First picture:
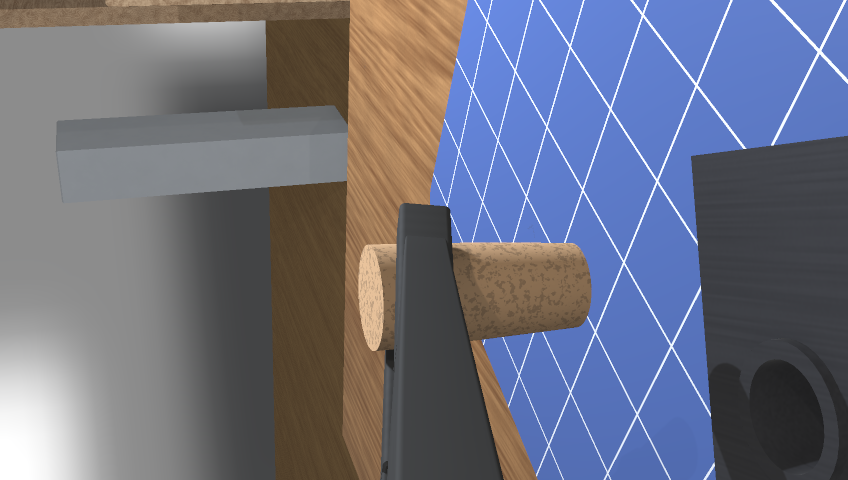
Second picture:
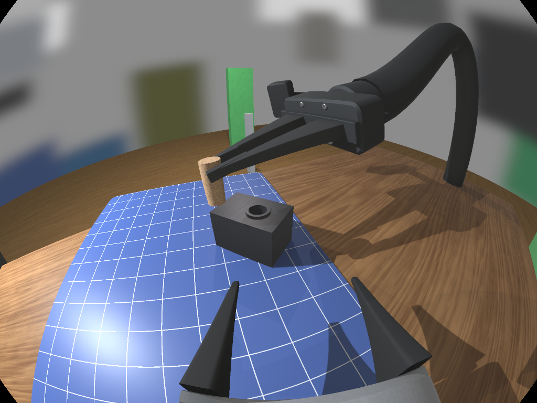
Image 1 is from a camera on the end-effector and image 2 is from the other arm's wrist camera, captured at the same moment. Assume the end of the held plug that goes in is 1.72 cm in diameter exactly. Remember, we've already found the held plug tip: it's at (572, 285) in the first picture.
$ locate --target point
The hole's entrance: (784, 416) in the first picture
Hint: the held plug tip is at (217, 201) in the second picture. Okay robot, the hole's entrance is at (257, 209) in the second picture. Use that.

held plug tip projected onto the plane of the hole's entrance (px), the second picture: (220, 220)
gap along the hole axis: 19.5 mm
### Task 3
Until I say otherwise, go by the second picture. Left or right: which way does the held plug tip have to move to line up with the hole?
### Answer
right
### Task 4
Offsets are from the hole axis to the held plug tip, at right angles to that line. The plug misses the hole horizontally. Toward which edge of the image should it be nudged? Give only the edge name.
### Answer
right
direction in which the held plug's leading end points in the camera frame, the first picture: [0.96, -0.04, 0.29]
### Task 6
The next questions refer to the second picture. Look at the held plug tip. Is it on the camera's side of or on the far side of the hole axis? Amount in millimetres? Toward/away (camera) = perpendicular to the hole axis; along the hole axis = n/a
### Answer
camera's side, 11.8 mm
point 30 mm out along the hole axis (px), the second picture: (256, 181)
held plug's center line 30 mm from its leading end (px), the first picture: (413, 295)
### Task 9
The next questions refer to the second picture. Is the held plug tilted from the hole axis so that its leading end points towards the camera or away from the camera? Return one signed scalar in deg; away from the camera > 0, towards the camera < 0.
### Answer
-1
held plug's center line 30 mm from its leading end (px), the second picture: (210, 169)
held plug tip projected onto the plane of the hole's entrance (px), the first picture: (667, 273)
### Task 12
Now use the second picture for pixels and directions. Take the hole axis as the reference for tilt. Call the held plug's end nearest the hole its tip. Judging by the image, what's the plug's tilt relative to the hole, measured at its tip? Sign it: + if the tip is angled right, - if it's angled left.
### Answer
3°
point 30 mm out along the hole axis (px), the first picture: (614, 446)
